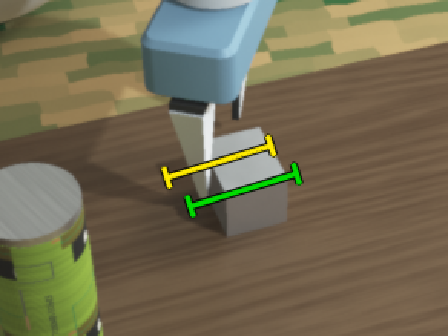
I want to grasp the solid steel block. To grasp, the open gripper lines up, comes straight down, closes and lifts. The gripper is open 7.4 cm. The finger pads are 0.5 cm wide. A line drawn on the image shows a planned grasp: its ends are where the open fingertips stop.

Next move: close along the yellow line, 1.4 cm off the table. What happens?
A finger catches its edge, and pushes it aside.
